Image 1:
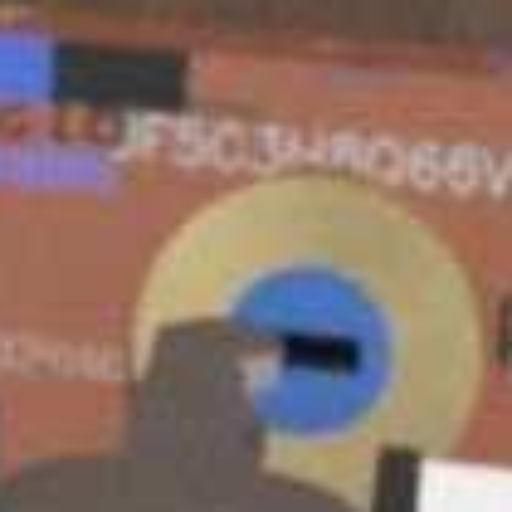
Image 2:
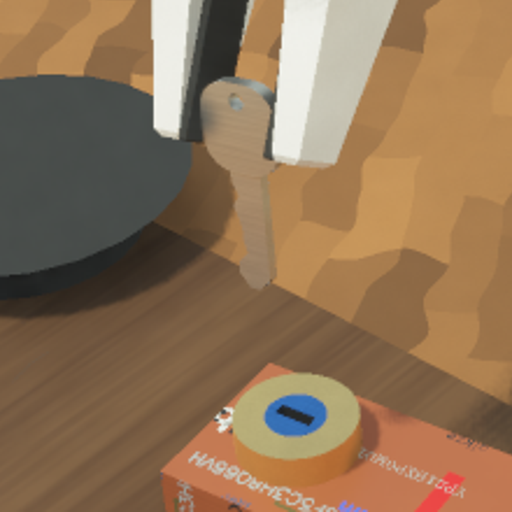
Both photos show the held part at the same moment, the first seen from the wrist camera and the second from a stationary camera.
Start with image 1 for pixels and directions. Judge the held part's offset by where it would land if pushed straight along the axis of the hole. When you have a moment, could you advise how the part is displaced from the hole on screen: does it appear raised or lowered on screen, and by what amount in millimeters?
Raised, 8.5 mm

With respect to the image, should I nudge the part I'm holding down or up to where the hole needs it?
down

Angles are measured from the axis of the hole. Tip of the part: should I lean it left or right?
Right.

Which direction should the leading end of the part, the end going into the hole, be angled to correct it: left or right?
right

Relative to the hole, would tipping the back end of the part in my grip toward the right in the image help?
No

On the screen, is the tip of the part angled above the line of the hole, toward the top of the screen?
Yes

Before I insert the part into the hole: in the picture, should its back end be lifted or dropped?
Lifted

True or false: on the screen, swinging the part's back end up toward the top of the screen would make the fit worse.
False
